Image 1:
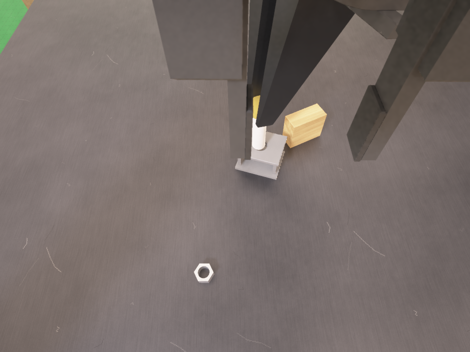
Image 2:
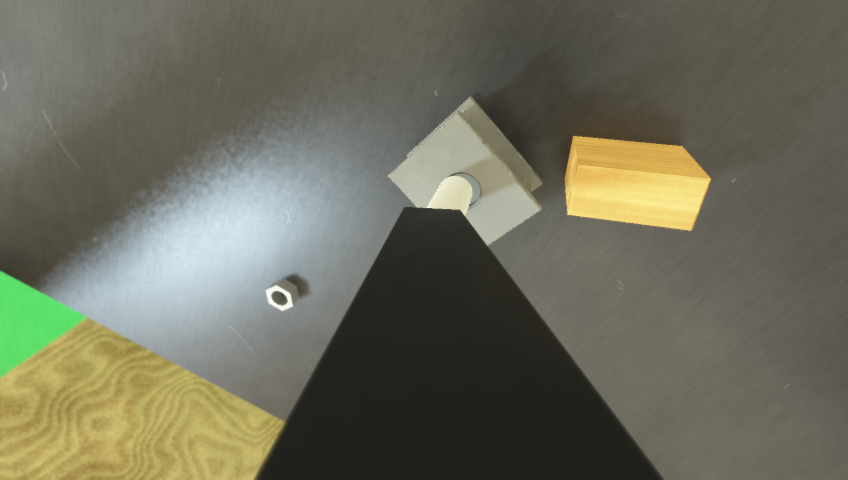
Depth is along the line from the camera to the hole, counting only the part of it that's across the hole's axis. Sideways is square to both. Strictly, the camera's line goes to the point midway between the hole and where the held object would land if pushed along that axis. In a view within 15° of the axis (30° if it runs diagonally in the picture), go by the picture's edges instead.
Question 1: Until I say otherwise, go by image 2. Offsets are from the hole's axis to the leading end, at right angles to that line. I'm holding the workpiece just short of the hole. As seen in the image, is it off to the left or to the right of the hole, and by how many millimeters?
To the left, 1.7 mm

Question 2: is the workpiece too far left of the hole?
yes

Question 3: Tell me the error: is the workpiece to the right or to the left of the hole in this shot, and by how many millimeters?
To the left, 1.7 millimeters
